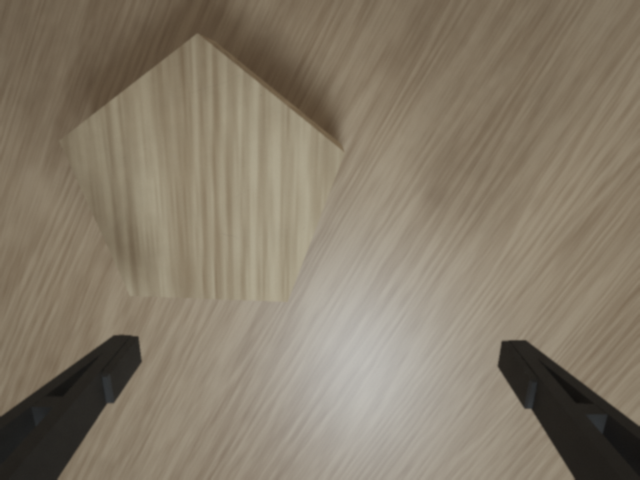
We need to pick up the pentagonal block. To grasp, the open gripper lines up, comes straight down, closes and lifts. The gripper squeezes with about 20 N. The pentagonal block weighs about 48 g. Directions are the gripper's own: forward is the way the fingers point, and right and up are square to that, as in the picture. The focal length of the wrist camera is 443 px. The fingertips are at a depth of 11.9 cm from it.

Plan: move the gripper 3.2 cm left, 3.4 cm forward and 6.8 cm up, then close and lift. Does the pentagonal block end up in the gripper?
No.
